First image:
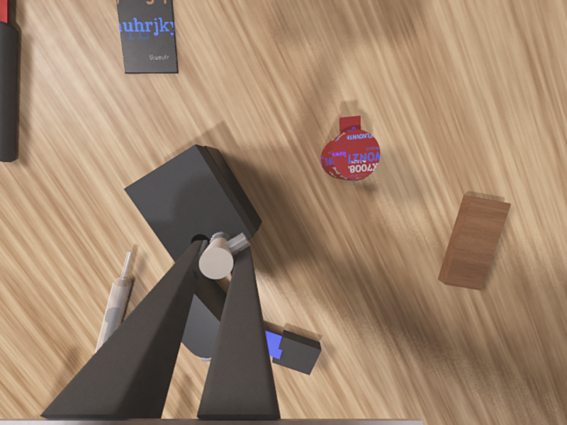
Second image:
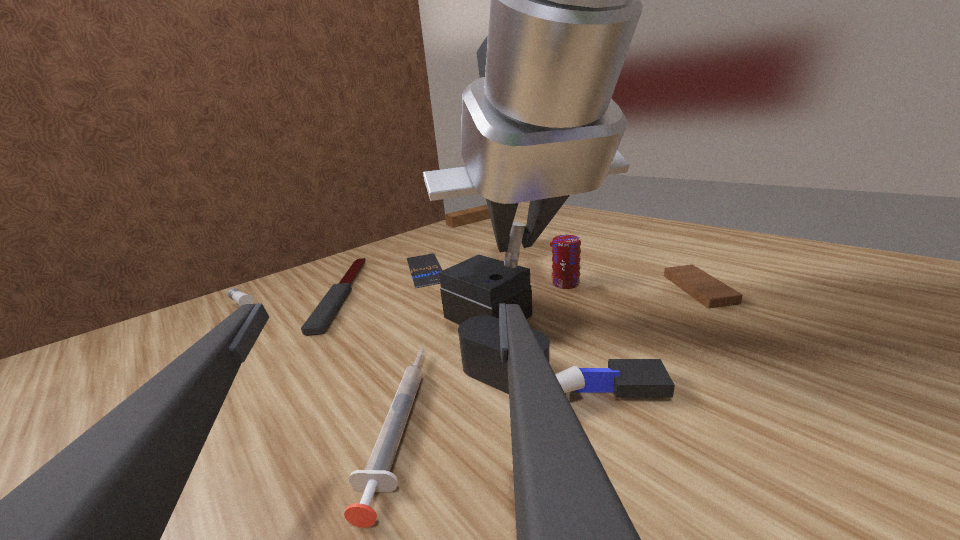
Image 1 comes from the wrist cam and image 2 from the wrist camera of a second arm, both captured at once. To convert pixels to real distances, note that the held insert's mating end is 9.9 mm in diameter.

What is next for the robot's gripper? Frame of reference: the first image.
Swing the held insert's rear end 11.8° to the left, pivoting on its tip. Shift the held insert 12 mm to the left and 3 mm toward the bottom of the picture. Then guide it straight in.
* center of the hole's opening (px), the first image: (200, 243)
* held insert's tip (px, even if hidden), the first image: (221, 241)
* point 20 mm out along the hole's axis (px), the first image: (184, 256)
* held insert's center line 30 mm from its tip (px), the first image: (216, 262)
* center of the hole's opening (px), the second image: (496, 277)
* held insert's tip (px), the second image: (510, 265)
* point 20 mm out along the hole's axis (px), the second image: (494, 250)
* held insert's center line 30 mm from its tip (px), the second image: (516, 224)
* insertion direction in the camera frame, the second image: [0.08, 0.91, 0.40]
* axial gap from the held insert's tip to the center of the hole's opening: 5 mm
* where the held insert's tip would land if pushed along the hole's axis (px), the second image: (510, 272)
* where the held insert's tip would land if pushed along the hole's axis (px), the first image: (223, 238)
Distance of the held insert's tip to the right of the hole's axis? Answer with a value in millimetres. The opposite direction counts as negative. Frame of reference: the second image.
11
